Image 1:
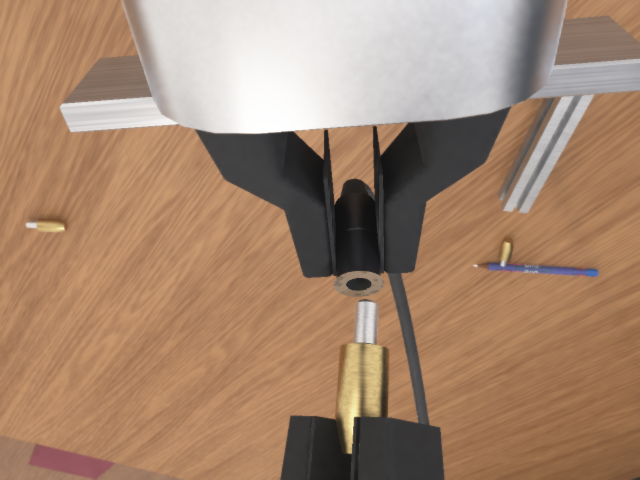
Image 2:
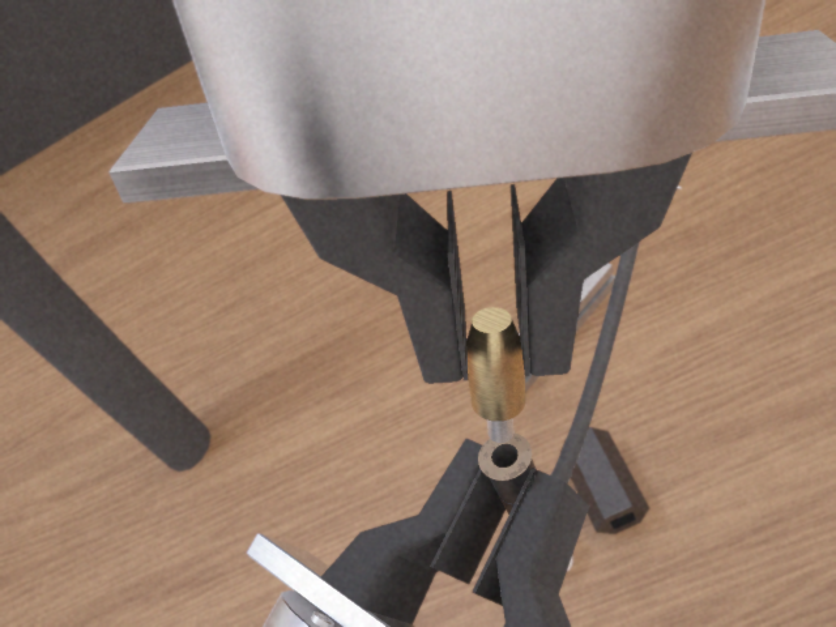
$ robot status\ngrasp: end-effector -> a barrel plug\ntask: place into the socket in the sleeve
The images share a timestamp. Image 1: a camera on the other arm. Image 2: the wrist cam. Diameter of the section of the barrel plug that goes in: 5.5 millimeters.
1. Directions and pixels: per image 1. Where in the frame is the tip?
(367, 301)
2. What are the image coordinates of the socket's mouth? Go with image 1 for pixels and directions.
(358, 284)
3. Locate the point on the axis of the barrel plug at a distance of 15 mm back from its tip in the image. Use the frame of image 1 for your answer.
(363, 366)
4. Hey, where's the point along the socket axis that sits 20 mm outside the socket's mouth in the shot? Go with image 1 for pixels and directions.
(363, 366)
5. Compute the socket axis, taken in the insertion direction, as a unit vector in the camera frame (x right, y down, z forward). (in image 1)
[0.00, -0.82, 0.58]
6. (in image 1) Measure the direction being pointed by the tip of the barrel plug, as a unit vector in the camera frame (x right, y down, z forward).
[0.08, -0.92, 0.39]
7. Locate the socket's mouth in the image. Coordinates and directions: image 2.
(504, 455)
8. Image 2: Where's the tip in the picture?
(501, 435)
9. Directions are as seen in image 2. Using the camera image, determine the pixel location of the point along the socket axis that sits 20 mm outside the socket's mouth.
(479, 402)
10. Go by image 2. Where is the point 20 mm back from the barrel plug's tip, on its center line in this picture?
(495, 369)
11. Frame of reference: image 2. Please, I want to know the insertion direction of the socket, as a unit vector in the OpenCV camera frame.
[0.33, 0.66, 0.67]
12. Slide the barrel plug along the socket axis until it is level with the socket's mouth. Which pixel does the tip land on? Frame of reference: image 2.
(504, 443)
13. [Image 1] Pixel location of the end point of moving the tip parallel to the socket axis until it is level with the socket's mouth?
(366, 289)
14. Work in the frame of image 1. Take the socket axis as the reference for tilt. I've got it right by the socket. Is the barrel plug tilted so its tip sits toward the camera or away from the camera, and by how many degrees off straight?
Tip toward the camera, 11.7°
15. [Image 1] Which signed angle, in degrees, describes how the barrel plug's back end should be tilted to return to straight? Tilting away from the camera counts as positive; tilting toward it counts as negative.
-11.7°
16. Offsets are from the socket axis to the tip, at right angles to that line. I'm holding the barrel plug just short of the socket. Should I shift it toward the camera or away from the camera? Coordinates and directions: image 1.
I should shift it toward the camera.
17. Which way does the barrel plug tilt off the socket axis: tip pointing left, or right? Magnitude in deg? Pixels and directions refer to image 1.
5.9° right
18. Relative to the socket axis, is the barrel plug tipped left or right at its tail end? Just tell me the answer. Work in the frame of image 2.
right
